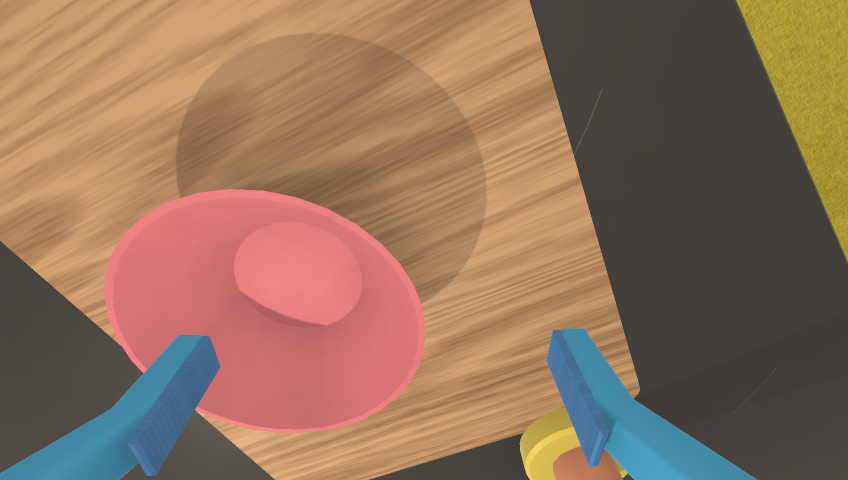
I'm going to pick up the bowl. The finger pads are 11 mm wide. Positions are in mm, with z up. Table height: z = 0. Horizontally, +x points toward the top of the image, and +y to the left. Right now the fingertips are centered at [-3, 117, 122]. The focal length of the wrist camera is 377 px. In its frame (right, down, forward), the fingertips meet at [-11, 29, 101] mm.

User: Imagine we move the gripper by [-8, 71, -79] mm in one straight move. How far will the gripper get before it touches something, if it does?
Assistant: About 94 mm
